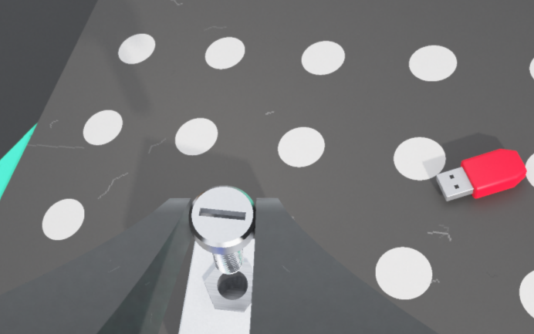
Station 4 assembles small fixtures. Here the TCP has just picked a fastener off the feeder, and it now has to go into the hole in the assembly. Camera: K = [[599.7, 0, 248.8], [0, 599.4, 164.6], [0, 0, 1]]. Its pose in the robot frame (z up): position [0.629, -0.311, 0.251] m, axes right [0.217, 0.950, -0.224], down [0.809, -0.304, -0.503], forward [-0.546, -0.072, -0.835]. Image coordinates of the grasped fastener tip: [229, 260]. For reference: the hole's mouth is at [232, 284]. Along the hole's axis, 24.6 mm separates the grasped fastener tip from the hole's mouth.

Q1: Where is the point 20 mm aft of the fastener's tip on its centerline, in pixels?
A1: [225, 236]

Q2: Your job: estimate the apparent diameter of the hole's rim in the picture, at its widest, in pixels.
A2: 31

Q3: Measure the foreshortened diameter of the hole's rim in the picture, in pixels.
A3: 30

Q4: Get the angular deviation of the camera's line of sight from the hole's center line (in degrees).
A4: 19

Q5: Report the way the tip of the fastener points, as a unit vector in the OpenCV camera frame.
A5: [0.02, 0.49, 0.87]

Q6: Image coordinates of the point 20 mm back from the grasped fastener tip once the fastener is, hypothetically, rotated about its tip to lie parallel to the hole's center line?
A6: [225, 236]

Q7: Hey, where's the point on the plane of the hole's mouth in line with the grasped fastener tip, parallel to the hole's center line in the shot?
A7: [232, 284]

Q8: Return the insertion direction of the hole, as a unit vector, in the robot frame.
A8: [-0.07, -0.19, -0.98]

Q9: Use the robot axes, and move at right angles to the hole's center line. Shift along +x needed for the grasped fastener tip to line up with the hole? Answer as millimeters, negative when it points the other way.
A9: 0

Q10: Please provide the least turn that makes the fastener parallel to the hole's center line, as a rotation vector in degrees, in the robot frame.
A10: [0, 0, 0]
